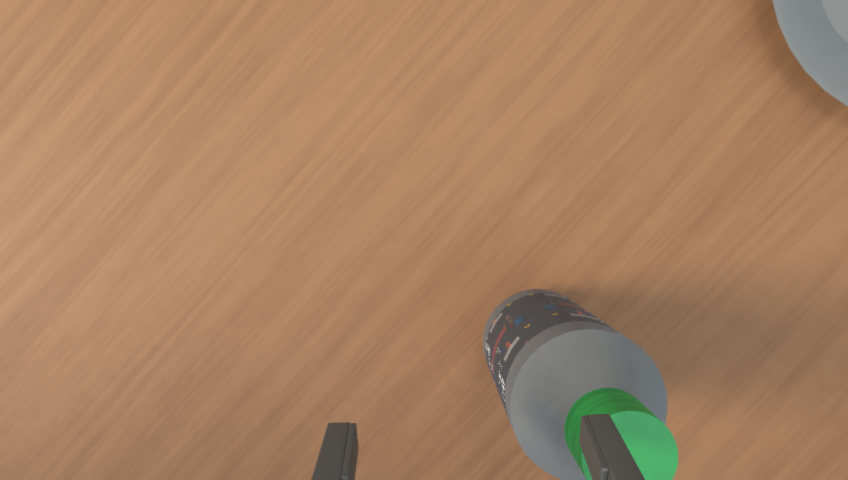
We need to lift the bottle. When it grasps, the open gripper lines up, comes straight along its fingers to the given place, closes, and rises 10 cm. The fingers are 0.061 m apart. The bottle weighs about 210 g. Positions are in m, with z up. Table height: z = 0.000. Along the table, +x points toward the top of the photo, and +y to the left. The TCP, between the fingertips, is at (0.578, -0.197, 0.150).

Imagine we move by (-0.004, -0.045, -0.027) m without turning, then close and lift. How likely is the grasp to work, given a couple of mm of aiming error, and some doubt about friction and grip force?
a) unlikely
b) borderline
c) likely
c

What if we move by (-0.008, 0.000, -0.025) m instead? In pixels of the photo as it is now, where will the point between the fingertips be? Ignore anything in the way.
(462, 424)
